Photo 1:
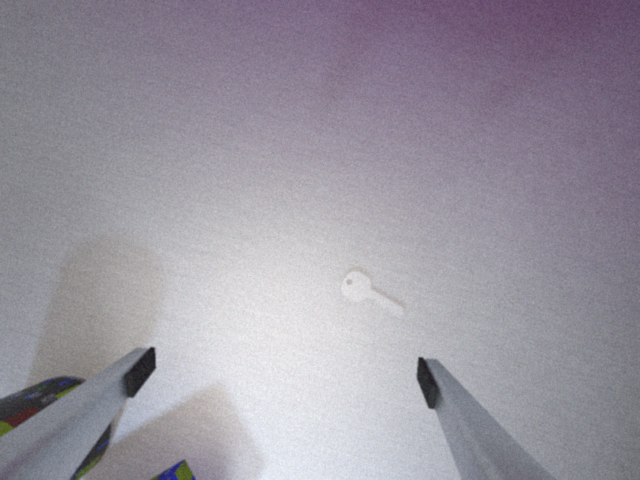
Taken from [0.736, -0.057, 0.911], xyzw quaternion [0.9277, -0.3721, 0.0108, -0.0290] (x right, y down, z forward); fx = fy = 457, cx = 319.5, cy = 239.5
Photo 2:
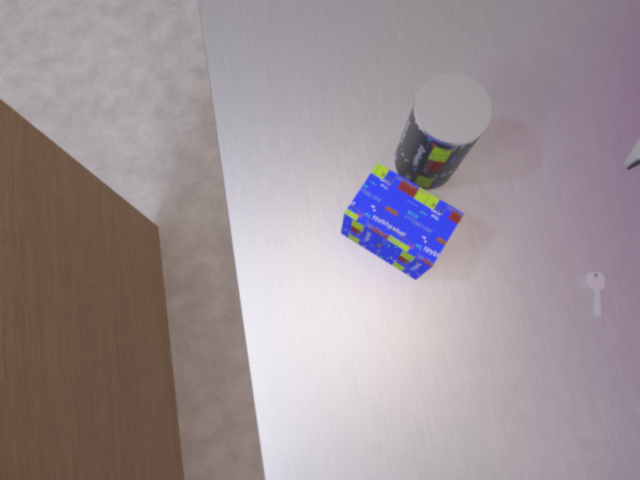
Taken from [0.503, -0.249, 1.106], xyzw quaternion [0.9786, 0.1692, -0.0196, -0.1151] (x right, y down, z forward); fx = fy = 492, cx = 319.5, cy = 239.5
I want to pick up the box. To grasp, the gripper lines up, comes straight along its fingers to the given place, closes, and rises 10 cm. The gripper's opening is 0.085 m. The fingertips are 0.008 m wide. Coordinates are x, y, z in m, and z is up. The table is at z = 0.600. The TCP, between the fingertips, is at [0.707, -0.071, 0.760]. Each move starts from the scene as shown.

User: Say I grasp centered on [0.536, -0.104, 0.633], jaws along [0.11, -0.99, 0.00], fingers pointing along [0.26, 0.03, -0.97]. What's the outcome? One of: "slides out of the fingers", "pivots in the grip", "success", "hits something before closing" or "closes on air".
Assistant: success

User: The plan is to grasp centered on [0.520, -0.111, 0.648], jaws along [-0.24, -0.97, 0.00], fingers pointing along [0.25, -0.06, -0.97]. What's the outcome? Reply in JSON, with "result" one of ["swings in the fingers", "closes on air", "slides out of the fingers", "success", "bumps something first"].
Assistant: {"result": "success"}
